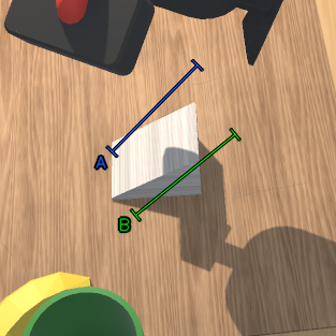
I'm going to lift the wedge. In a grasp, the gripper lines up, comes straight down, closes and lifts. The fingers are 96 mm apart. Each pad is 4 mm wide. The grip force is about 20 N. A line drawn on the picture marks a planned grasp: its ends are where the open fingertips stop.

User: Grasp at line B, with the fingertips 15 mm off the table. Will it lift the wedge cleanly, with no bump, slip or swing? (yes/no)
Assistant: no
